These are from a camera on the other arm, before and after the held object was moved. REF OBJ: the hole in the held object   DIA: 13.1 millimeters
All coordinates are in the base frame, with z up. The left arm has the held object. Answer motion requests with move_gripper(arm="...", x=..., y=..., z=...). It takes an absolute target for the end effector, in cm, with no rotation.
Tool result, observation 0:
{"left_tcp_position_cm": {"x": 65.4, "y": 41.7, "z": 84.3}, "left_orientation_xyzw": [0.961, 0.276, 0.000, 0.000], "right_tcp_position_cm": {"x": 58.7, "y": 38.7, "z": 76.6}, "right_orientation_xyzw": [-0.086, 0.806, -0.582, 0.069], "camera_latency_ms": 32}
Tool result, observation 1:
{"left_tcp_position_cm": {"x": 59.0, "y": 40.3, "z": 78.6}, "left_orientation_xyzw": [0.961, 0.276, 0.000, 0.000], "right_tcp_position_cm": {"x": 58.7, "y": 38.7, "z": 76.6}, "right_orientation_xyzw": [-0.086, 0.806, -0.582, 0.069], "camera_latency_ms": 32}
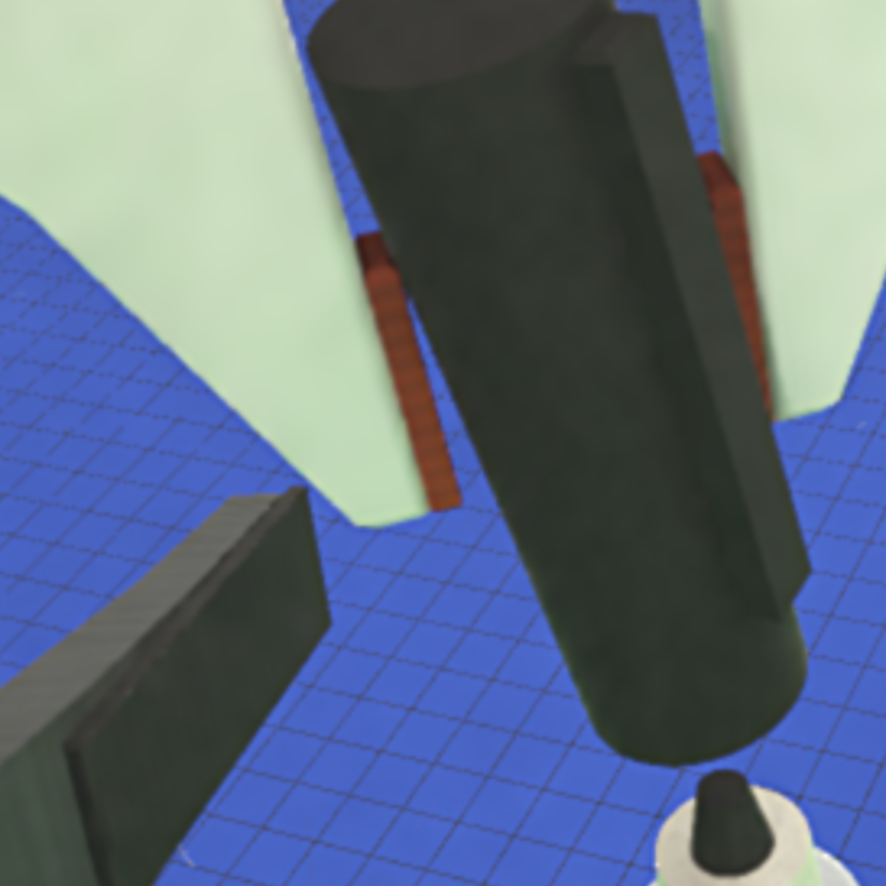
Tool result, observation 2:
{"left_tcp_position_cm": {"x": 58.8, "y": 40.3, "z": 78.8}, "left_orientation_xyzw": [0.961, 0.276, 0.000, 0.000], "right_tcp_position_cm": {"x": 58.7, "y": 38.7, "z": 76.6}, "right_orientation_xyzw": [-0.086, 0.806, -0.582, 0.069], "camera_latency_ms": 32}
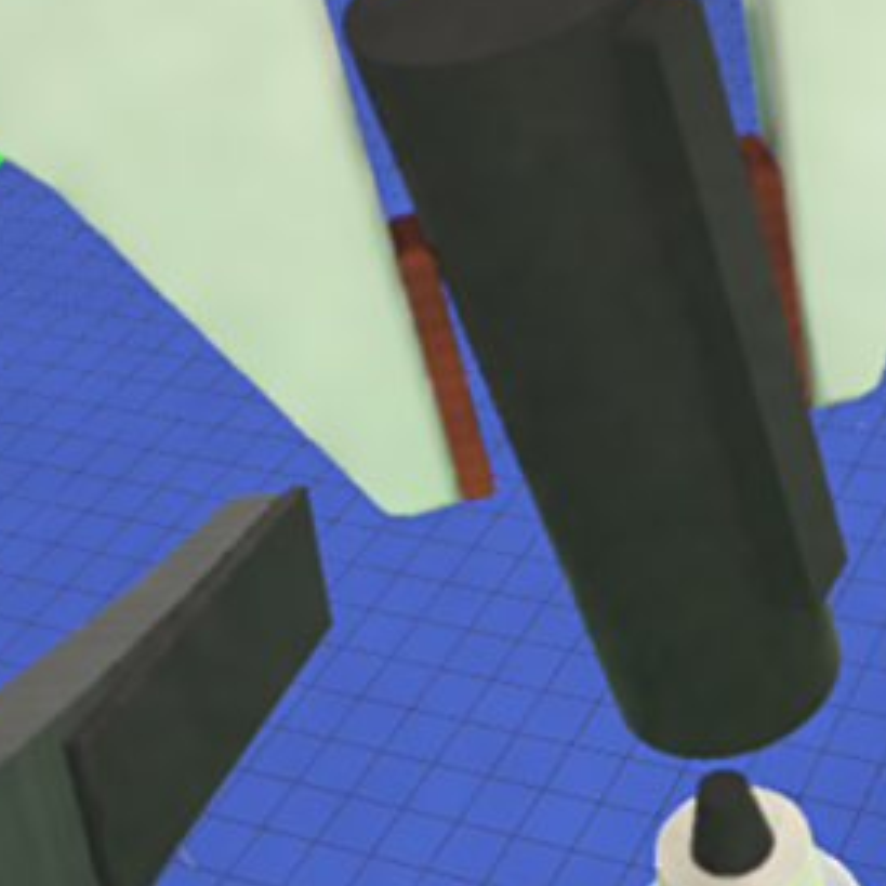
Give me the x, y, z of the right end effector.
{"x": 58.7, "y": 38.7, "z": 76.6}
